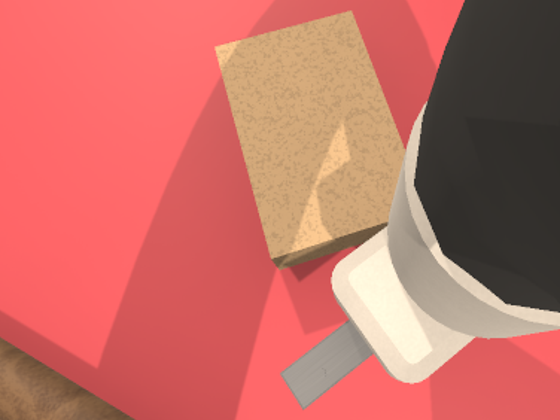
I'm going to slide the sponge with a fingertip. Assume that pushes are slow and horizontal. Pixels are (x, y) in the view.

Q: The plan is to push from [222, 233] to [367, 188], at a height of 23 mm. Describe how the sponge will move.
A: It slides, and turns counterclockwise by about 40° (seen from above).
